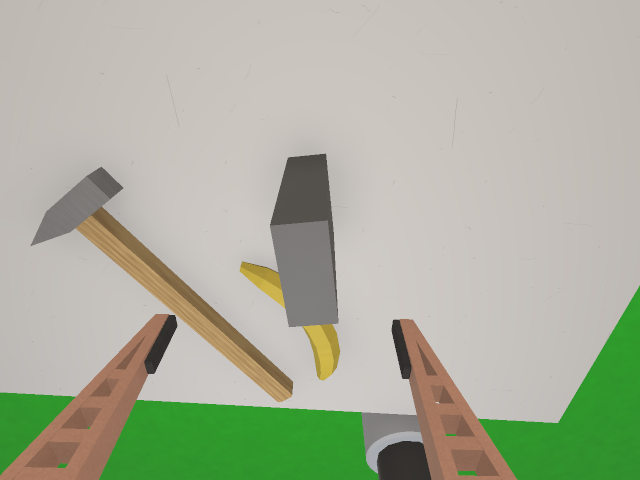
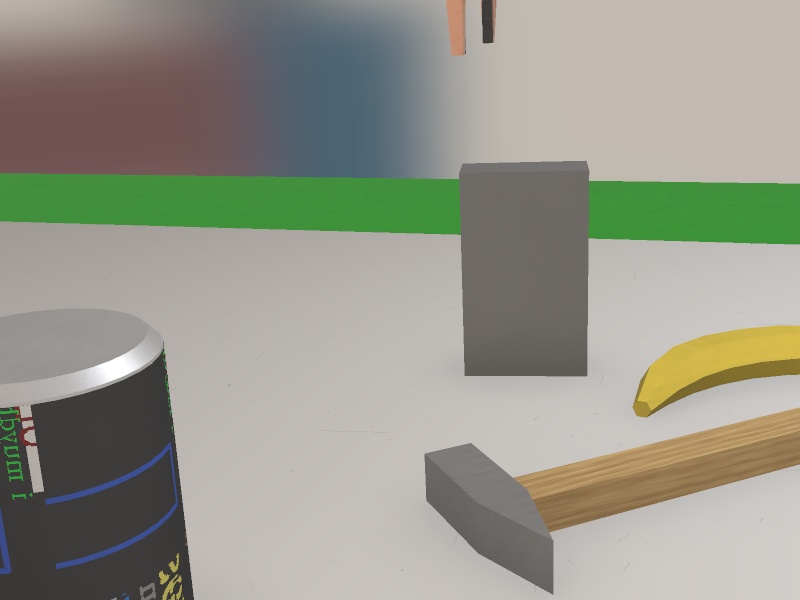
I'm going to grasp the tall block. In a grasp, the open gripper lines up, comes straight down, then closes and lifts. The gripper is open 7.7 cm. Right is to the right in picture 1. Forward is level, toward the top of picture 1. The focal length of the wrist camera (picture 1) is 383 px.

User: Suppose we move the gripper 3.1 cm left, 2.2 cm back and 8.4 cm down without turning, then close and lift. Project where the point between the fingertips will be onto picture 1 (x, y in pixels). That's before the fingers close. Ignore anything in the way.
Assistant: (245, 252)

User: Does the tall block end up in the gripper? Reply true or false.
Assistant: false

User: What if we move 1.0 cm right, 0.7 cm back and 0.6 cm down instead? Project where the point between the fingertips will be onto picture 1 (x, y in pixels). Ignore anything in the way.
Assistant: (312, 325)

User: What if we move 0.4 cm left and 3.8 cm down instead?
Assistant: (283, 265)

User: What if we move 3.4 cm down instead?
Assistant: (291, 269)

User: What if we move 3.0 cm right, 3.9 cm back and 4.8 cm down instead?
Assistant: (353, 318)

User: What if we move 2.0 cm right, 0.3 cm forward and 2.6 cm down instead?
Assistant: (336, 273)

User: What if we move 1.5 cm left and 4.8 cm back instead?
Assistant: (253, 409)

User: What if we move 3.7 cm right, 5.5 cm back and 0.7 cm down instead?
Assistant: (375, 406)

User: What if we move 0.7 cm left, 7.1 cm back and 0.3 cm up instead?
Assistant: (275, 450)
